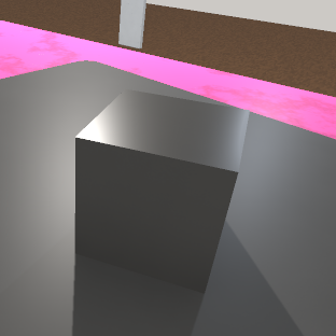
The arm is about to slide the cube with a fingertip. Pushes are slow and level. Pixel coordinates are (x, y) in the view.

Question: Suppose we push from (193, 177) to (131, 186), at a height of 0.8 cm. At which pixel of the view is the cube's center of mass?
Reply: (161, 182)

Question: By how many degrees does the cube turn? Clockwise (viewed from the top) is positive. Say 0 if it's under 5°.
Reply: -22
